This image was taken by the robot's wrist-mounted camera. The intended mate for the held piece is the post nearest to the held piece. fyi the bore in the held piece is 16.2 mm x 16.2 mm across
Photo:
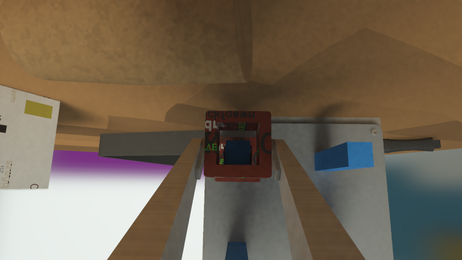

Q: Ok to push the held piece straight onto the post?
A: Yes. It's lined up and straight, so guide it straight on.
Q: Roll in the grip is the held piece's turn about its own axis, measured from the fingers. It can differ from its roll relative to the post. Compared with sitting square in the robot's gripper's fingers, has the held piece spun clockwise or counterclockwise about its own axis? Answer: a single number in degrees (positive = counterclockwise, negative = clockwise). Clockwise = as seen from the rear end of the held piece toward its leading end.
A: 0.0
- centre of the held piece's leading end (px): (237, 148)
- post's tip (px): (237, 152)
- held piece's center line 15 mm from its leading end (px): (237, 144)
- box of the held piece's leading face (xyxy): [208, 120, 267, 178]
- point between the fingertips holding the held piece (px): (237, 142)
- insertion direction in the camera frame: [0.02, 0.18, 0.98]
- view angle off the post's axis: 5.9°
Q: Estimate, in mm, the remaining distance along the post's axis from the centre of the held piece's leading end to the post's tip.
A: Can't tell exactly from nearly end-on: roughly 0 to 7 mm. A look from the side would help.
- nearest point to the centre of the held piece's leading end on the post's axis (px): (237, 152)
